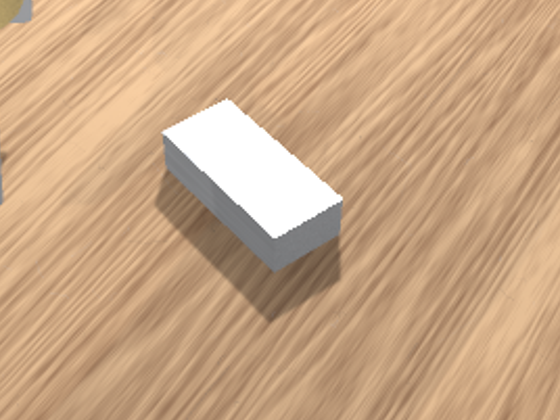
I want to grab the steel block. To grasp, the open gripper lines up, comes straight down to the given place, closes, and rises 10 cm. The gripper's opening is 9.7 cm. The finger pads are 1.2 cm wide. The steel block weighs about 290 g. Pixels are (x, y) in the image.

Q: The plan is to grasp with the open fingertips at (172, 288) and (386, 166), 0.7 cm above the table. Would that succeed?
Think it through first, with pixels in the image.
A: Way in: clear.
The fingers overlap it by 1.0 cm from their tips.
Width at the pads: 2.9 cm
Once gripped, the pads press on it head-on.
Weight: about 290 g
Center of mass: (249, 182), 2.3 cm horizontally from the middle of where it's gripped
The pads can hold that.
Answer: Yes.
